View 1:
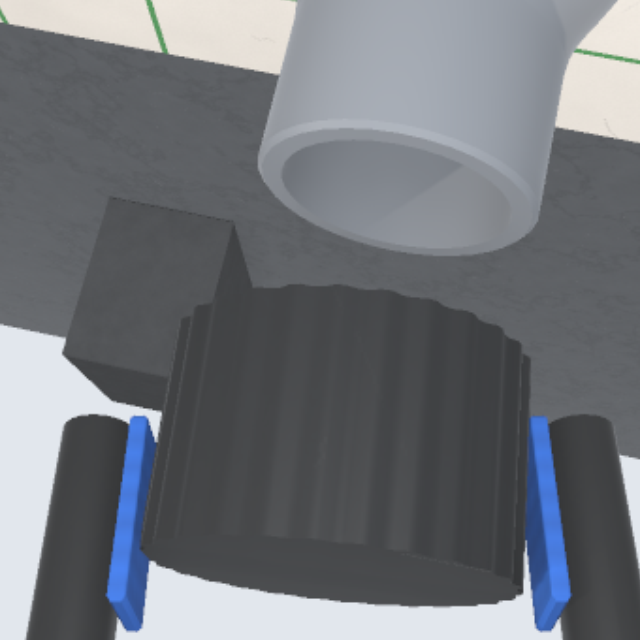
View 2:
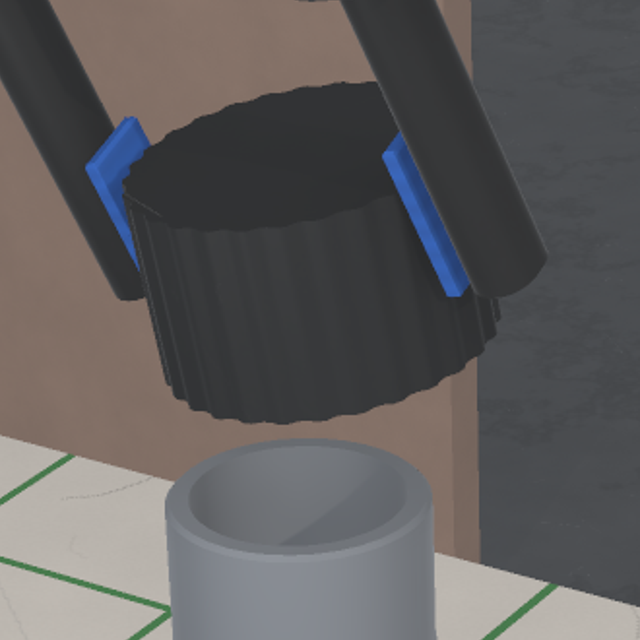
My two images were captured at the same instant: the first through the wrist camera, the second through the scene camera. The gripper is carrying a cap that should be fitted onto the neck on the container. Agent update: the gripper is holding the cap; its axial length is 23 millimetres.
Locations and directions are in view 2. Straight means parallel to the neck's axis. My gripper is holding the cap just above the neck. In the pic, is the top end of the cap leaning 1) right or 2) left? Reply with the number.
2
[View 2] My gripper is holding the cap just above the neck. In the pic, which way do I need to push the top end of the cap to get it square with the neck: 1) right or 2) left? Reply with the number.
1
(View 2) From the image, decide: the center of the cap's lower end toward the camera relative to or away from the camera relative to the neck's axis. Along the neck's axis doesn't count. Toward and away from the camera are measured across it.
away
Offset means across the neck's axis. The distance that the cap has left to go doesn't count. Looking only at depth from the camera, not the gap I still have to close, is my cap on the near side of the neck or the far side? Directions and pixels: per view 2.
It's on the far side.
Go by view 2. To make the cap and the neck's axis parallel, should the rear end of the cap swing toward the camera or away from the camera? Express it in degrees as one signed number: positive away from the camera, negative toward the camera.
1
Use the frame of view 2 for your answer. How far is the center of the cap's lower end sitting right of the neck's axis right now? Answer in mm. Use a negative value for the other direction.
4.4
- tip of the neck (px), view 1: (395, 199)
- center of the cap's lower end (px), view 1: (352, 361)
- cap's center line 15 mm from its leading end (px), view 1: (337, 497)
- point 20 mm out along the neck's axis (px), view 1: (355, 379)
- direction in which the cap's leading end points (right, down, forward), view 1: [0.10, -0.93, 0.36]
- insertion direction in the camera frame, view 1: [0.21, -0.94, 0.25]
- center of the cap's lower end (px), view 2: (331, 341)
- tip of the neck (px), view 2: (297, 494)
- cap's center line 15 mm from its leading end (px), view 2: (306, 220)
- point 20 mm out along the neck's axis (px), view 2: (290, 332)
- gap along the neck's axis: 16.5 mm
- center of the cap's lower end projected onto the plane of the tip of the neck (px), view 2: (336, 474)
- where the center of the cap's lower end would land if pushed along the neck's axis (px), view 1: (383, 221)
